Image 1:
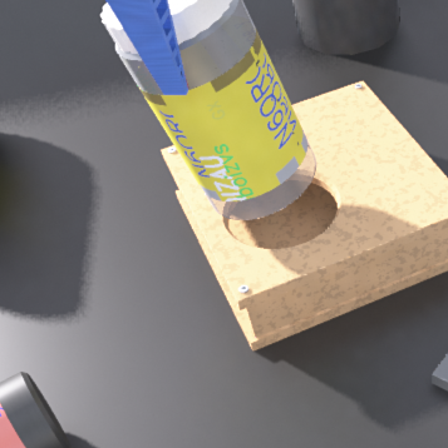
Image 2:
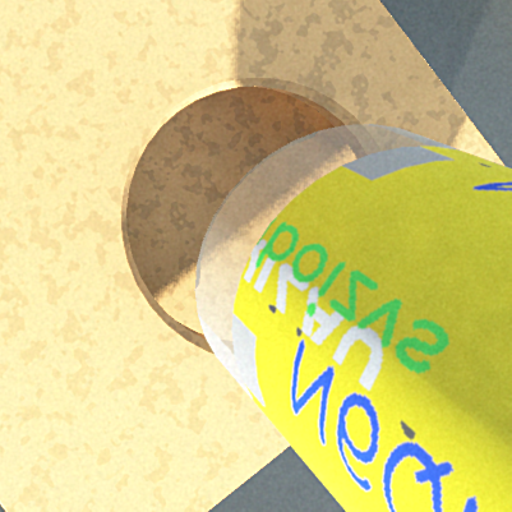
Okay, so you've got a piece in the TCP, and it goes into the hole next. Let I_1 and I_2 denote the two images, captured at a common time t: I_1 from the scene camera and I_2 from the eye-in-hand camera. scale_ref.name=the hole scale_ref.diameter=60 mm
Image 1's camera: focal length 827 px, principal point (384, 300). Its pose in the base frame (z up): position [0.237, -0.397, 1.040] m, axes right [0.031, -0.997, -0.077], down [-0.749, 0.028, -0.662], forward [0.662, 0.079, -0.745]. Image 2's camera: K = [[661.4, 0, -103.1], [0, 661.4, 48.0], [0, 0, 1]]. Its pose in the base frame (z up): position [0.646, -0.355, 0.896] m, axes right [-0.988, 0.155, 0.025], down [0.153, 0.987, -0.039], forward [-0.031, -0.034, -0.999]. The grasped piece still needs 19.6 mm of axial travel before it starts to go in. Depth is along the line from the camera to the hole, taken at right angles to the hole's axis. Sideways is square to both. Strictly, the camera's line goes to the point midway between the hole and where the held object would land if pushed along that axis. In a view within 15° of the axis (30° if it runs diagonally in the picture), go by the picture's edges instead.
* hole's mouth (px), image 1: (281, 207)
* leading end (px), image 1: (264, 182)
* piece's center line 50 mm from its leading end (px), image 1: (222, 104)
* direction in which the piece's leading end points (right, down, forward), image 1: [0.29, 0.64, 0.71]
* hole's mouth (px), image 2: (261, 219)
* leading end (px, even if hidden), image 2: (335, 265)
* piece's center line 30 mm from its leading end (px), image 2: (476, 364)
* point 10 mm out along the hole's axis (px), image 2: (288, 229)
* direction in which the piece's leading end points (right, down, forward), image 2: [-0.06, -0.18, 0.98]
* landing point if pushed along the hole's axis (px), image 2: (275, 240)
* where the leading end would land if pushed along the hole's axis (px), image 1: (271, 210)

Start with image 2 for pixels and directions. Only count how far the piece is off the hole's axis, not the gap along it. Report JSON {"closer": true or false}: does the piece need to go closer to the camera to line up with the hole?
{"closer": true}

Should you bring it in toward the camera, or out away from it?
In toward the camera

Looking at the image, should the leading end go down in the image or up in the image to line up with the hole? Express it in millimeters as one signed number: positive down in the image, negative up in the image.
-3.2

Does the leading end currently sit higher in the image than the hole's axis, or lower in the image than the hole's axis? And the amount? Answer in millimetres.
lower, 3.2 mm

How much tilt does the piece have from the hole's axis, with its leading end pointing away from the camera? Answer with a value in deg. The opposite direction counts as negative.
-6.8

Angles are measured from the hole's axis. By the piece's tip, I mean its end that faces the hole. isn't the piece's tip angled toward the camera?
yes

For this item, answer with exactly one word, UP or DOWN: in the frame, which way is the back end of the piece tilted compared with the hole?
DOWN

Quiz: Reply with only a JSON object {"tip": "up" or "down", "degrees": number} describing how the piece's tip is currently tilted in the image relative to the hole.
{"tip": "up", "degrees": 10.8}

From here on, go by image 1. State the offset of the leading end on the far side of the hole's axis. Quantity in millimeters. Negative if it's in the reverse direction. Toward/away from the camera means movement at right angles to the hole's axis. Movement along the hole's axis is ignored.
-1.0

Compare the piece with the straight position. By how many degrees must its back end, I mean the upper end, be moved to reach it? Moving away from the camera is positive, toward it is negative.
-3.2°

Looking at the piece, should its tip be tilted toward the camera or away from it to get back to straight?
away
